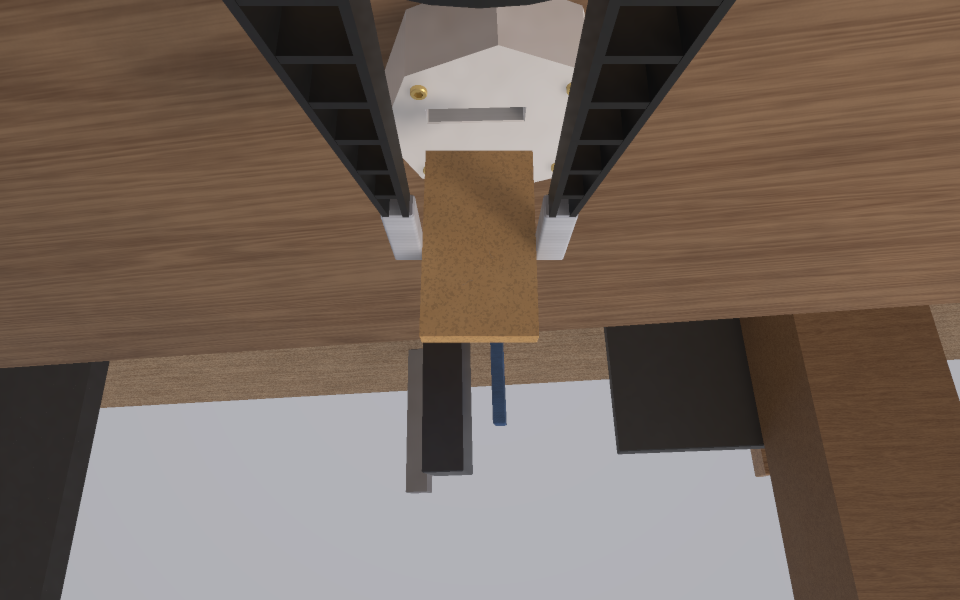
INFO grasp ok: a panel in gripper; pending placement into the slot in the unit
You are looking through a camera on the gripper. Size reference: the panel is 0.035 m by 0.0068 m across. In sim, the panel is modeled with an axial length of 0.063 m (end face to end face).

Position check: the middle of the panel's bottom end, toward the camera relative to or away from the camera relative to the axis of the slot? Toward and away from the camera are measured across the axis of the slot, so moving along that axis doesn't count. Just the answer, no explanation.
Toward
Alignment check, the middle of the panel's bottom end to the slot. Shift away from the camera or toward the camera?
Away
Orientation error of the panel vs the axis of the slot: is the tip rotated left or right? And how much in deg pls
Right, 1.5°
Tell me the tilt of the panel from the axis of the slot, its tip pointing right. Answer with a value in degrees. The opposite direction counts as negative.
1.5
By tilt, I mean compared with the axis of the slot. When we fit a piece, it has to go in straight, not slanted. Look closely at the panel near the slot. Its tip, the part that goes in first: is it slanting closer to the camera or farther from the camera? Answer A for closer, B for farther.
A
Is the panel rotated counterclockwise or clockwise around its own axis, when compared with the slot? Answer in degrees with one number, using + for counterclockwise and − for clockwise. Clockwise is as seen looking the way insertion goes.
-0.3
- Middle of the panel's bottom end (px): [479, 155]
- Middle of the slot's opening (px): [475, 115]
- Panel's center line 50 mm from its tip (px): [479, 297]
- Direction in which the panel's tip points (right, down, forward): [0.00, -0.94, 0.33]
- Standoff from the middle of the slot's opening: 25.7 mm
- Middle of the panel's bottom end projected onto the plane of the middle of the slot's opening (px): [477, 93]
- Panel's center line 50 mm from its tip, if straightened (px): [483, 296]
